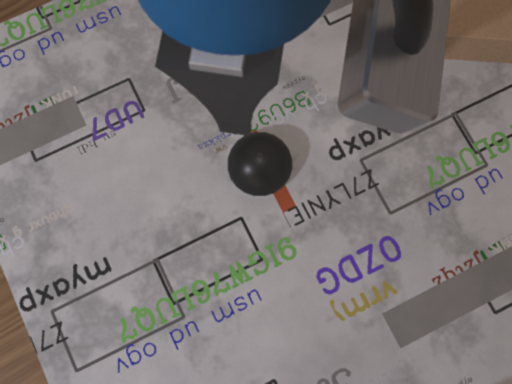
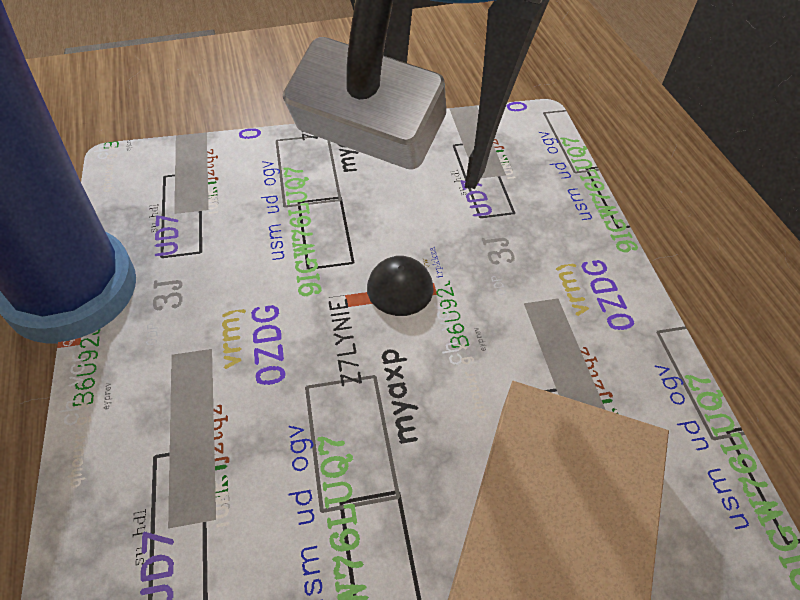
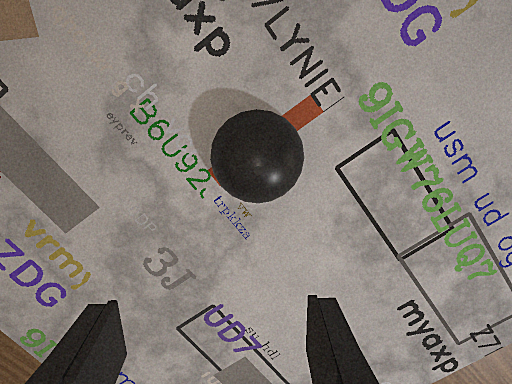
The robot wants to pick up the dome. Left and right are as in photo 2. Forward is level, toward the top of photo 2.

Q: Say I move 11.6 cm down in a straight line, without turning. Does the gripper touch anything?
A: Yes.
